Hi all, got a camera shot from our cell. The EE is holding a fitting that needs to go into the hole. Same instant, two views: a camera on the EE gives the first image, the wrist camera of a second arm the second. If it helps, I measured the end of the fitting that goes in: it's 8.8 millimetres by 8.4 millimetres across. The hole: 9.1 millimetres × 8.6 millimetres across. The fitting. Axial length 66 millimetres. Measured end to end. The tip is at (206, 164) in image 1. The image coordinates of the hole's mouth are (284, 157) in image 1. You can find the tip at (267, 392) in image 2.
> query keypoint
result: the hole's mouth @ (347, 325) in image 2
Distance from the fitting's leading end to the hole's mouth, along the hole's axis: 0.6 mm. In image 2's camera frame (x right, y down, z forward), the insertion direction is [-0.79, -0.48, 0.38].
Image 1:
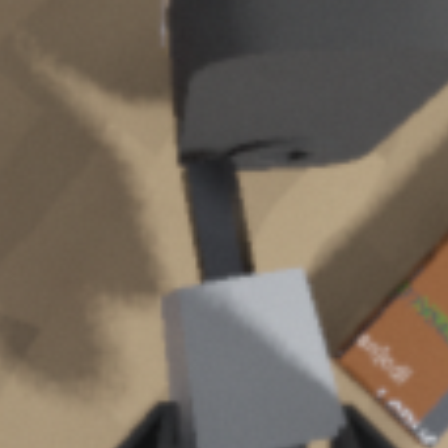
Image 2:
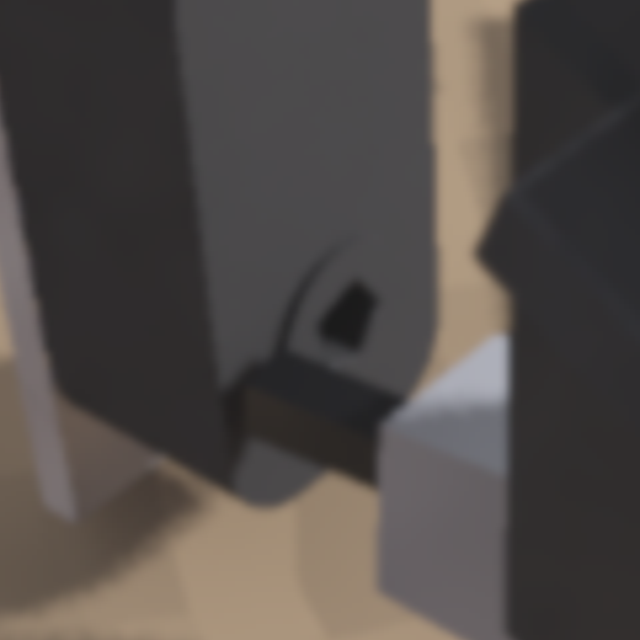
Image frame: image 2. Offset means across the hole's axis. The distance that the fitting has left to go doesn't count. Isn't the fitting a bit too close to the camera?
Yes

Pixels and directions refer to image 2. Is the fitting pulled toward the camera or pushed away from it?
pulled

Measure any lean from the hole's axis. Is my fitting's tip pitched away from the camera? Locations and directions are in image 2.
No.

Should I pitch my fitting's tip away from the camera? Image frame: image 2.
Yes.

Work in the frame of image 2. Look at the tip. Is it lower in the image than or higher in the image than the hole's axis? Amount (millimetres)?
9 mm lower

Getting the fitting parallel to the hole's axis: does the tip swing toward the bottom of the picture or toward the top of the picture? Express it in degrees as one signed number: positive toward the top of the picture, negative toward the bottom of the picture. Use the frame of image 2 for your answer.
4.9

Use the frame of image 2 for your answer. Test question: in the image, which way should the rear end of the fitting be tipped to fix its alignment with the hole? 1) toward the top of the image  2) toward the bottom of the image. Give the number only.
2
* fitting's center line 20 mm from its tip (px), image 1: (229, 291)
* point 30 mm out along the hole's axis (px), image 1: (298, 348)
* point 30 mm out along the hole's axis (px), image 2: (598, 455)
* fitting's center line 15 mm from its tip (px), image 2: (401, 448)
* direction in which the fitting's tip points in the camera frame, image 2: [-0.85, -0.41, 0.33]
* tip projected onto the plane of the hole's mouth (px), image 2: (262, 389)
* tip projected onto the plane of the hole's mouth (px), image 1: (206, 160)
